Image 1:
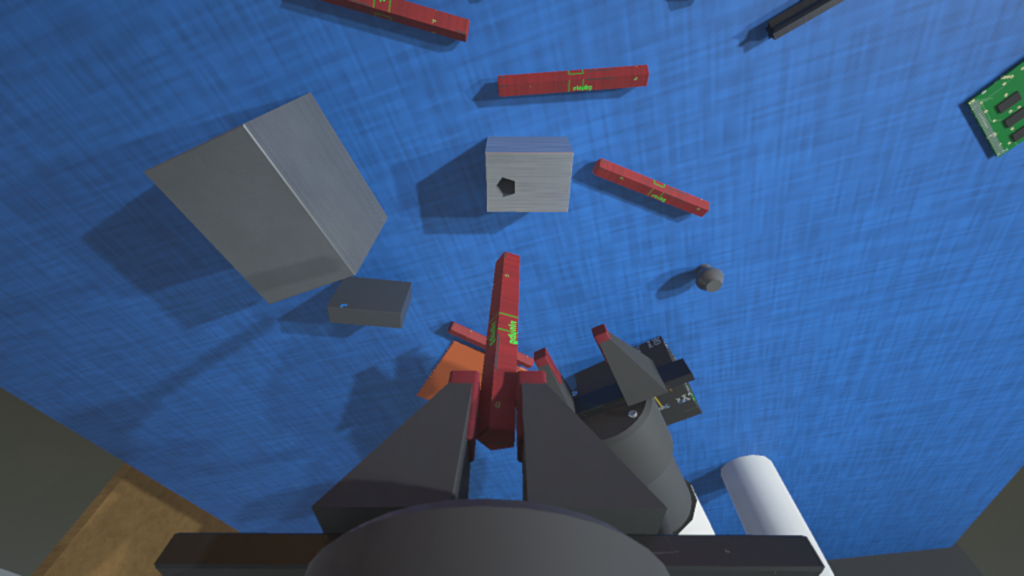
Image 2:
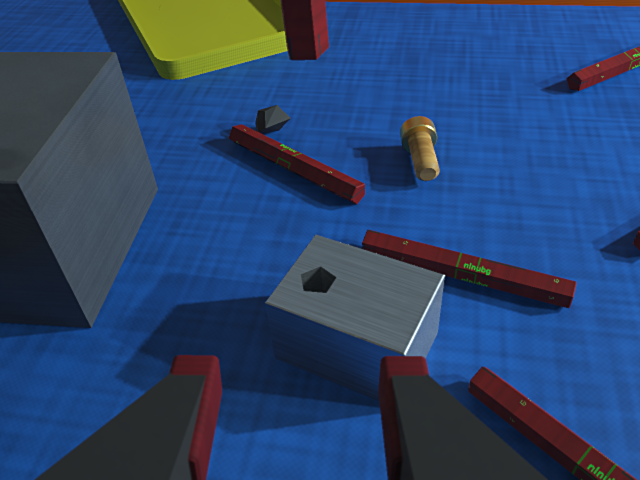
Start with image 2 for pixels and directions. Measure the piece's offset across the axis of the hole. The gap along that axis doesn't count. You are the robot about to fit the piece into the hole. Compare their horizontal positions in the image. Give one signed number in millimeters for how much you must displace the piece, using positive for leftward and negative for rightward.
+2 mm
